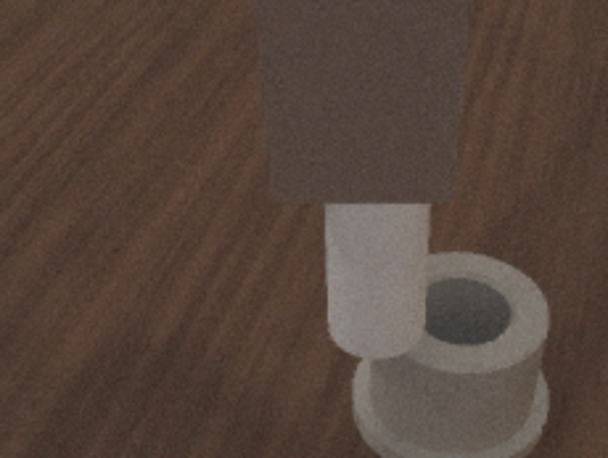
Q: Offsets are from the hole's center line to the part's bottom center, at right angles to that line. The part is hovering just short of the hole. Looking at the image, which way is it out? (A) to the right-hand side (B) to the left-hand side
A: B

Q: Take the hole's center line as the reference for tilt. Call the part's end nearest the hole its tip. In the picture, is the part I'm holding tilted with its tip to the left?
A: No

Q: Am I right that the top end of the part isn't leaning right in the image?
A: Yes

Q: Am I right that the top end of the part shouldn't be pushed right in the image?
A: No

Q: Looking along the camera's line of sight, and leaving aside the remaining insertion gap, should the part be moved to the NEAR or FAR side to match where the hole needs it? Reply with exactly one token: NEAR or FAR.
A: FAR
